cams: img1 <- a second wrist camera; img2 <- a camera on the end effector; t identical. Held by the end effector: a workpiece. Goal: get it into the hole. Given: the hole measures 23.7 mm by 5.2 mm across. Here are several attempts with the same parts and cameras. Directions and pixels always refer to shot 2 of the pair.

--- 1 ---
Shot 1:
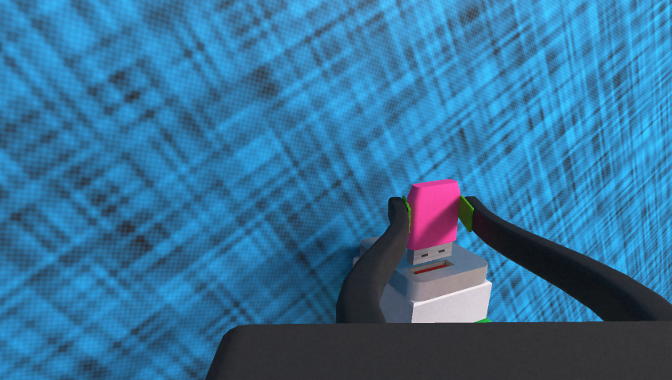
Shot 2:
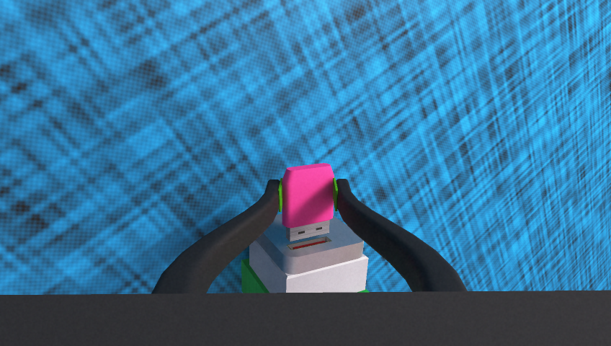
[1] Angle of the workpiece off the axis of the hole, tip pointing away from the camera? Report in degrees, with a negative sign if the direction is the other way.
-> -1
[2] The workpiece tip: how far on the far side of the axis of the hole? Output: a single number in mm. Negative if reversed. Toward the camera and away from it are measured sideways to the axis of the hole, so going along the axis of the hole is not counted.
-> 1.8
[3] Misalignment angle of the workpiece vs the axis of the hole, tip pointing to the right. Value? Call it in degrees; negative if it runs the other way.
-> 2
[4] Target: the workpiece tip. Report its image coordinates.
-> (307, 235)
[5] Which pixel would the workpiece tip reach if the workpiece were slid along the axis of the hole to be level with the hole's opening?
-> (307, 241)
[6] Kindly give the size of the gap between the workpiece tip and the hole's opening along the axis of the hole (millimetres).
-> 3.4 mm

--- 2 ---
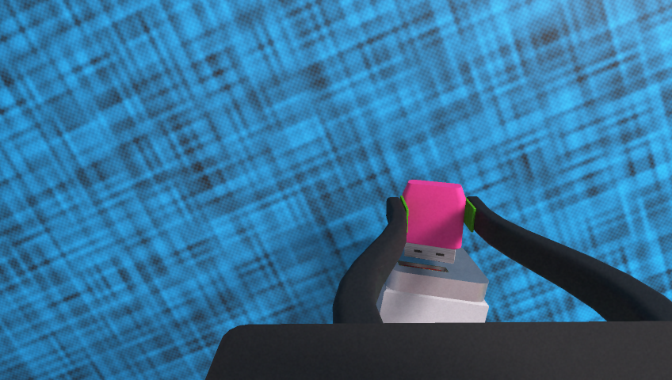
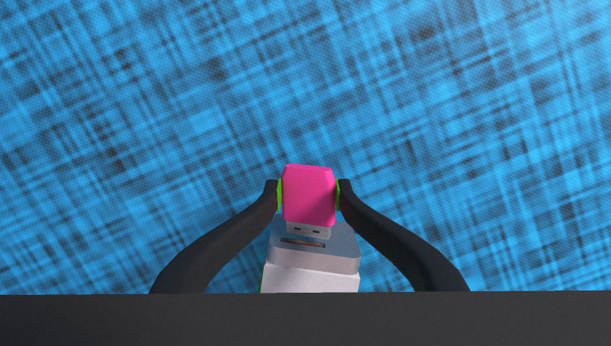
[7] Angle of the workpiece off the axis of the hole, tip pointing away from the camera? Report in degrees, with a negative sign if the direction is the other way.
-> 6
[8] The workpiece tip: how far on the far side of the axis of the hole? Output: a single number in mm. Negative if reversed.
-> 0.4
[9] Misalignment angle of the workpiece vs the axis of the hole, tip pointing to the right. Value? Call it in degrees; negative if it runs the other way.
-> 9
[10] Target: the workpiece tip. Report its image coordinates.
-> (308, 234)
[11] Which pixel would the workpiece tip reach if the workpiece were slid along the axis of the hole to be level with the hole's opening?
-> (307, 242)
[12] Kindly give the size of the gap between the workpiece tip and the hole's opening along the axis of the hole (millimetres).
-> 4.8 mm

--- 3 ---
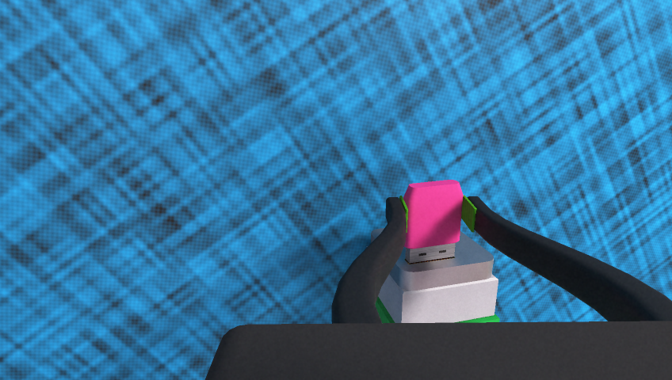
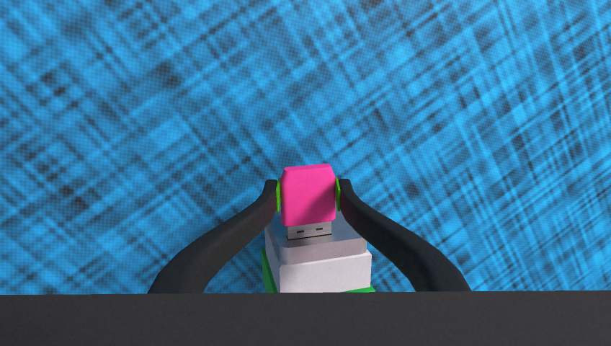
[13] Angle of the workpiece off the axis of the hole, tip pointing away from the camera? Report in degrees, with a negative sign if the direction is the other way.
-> 0
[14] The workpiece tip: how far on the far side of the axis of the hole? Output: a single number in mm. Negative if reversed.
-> 0.0
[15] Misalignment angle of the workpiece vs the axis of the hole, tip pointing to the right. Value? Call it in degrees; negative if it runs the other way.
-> 0
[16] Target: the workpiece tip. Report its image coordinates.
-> (308, 234)
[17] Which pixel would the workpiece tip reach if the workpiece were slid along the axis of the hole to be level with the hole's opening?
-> (308, 235)
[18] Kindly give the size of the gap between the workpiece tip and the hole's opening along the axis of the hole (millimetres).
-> 0.3 mm

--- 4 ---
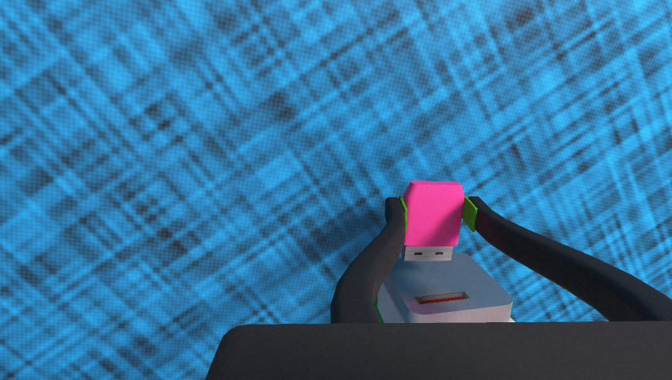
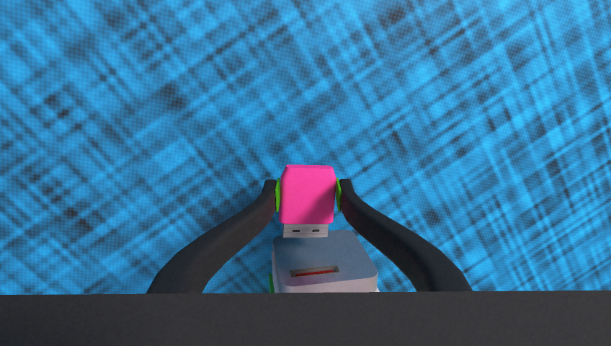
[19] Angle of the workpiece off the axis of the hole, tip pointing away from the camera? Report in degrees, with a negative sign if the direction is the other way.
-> -3
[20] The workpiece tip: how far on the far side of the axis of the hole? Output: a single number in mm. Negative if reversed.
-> 15.9
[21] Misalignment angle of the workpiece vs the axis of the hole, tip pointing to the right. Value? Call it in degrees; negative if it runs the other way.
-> -4
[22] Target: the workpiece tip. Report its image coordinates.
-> (304, 235)
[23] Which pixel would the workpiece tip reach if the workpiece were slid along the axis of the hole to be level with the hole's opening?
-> (305, 254)
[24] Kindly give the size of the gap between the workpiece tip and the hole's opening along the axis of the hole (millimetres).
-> 11.3 mm

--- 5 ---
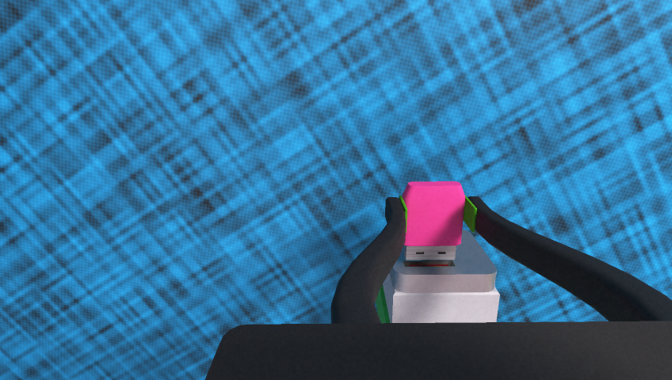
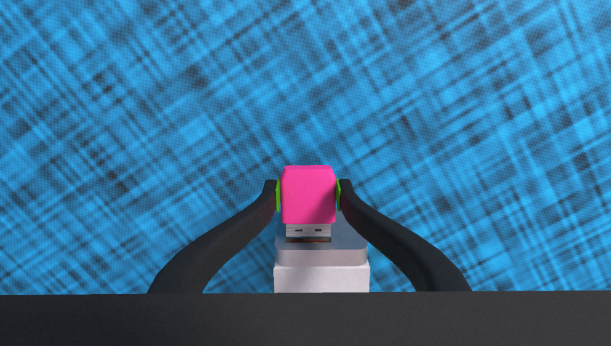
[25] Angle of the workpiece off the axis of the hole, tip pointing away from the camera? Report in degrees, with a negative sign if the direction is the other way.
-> 0
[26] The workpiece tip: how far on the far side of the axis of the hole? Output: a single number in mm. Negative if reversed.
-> 0.0
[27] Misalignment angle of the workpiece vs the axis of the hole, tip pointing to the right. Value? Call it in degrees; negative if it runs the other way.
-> 0
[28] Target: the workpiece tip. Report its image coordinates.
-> (308, 234)
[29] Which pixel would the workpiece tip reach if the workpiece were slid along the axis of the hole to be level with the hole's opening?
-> (308, 240)
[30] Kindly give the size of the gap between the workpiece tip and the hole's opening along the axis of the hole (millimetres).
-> 3.2 mm
